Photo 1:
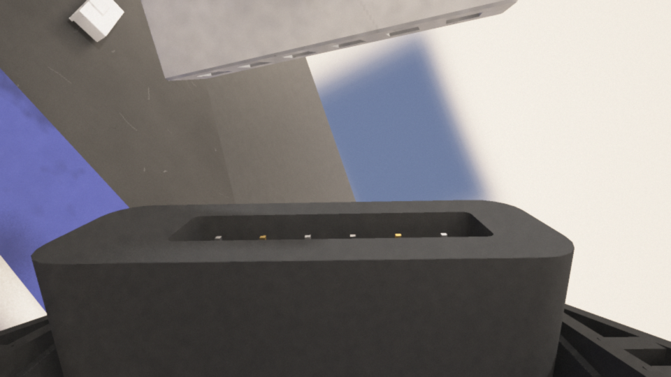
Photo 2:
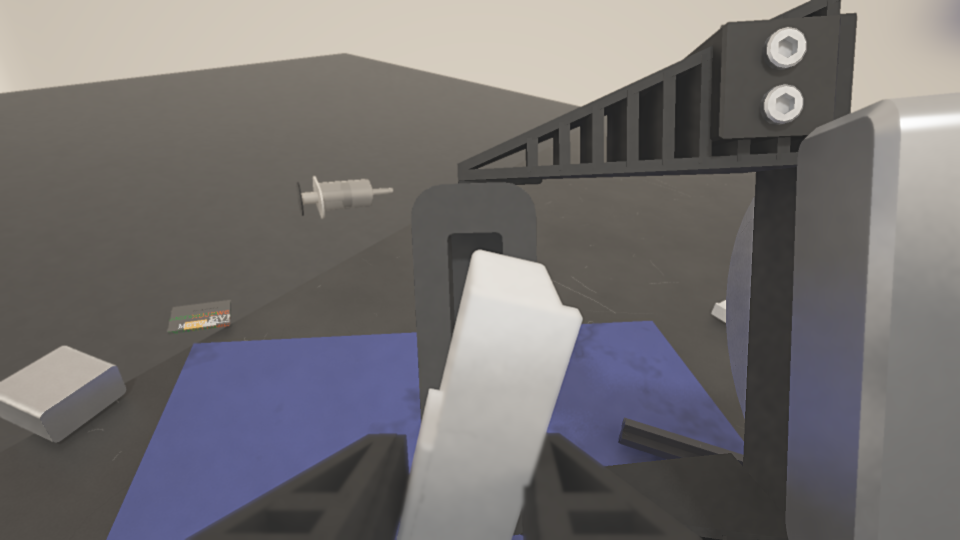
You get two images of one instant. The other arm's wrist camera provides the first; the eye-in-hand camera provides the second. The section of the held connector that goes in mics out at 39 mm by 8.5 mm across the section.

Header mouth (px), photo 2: (478,350)
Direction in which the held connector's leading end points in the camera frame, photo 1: [0.18, 0.94, 0.29]
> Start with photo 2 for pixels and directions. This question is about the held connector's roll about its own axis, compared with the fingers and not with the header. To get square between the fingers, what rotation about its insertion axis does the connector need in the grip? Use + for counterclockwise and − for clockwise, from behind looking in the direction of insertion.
15°
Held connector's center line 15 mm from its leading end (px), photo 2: (469,492)
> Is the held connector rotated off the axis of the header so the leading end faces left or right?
Left
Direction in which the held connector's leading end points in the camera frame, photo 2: [0.00, -0.29, 0.96]
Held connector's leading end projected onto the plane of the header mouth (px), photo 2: (479,351)
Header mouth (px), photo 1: (329,225)
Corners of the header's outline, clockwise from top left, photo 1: (164,241), (195,216), (468,211), (496,236)
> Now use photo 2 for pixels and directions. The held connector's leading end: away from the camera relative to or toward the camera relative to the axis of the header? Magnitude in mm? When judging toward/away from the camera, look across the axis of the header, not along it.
Away, 0.1 mm
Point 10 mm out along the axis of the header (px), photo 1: (327,149)
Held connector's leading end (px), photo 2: (471,404)
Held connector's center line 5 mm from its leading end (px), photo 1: (315,1)
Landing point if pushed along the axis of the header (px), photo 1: (329,225)
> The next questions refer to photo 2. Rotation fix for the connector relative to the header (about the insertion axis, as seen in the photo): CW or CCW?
CCW
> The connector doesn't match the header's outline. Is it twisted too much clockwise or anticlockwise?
clockwise
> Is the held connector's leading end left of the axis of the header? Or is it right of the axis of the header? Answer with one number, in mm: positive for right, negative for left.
+0.2
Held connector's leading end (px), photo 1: (324,49)
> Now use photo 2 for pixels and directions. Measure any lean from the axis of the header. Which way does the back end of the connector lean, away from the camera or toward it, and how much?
Away from the camera, 8 degrees.
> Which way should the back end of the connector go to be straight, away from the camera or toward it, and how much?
Toward the camera, 8 degrees.
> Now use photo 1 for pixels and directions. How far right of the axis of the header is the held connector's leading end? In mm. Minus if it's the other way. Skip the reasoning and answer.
-0.1
